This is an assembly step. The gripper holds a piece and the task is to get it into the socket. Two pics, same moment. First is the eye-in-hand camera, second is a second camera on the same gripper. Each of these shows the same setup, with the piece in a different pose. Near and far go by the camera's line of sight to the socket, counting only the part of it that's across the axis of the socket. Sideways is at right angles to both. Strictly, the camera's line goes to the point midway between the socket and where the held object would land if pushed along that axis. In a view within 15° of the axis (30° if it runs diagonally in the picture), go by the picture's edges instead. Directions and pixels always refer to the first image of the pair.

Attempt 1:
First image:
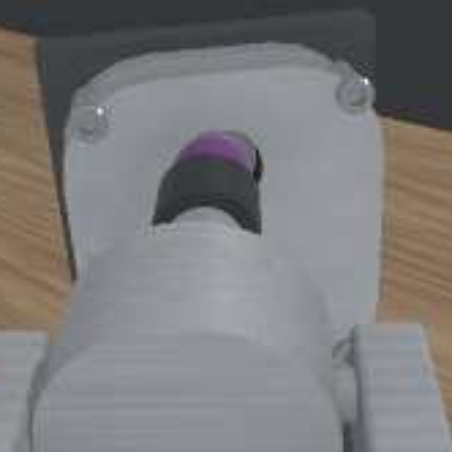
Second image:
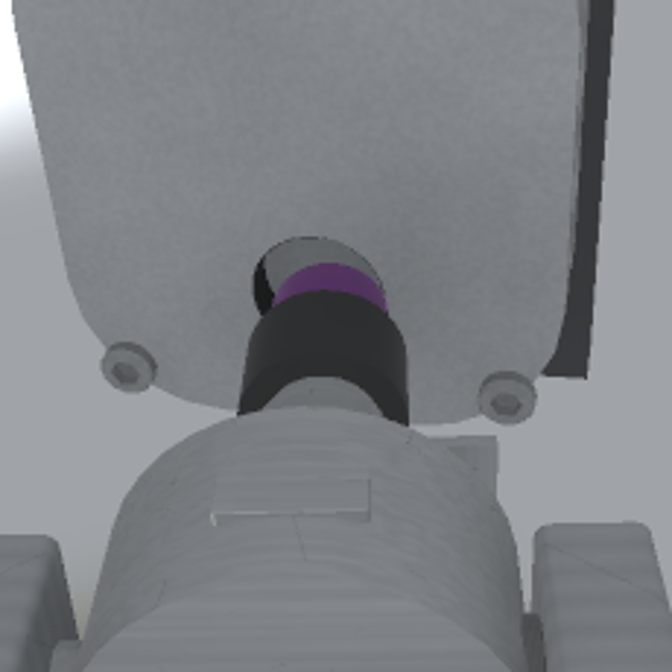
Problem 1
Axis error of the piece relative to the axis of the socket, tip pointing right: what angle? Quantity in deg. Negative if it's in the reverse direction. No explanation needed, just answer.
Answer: 11

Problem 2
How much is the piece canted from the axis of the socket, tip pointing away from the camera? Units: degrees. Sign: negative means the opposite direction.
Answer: -2

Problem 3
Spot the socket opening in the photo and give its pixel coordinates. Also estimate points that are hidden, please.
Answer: [219, 171]

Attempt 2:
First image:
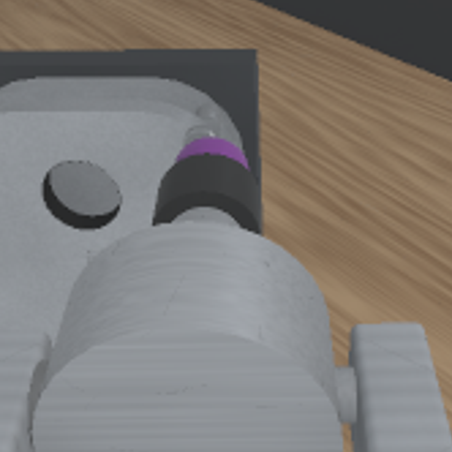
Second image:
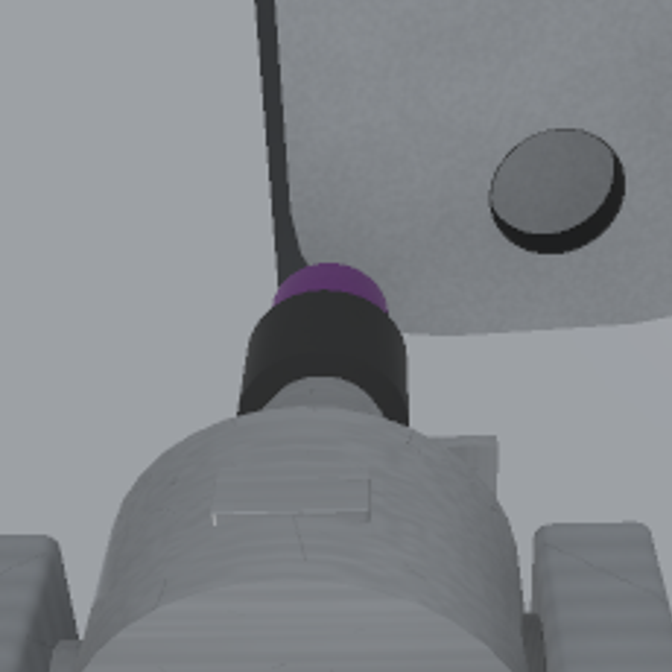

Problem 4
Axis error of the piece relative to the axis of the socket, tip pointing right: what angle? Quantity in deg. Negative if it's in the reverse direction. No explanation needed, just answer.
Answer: -4

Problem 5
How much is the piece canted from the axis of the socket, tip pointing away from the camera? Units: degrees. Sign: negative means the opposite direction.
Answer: 2

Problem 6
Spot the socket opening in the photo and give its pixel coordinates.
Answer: [81, 196]

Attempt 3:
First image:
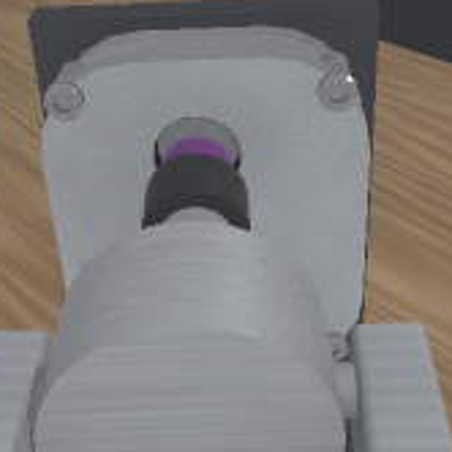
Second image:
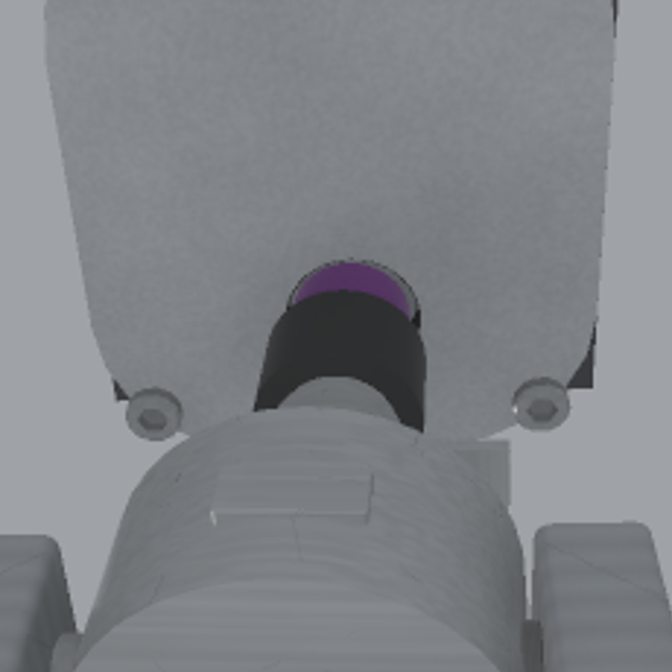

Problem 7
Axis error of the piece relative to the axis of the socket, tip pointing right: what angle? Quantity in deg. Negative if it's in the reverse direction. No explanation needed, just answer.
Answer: -2

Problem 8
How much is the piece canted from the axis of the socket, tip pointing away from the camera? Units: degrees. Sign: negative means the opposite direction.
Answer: 0

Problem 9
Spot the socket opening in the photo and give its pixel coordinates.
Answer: [197, 156]
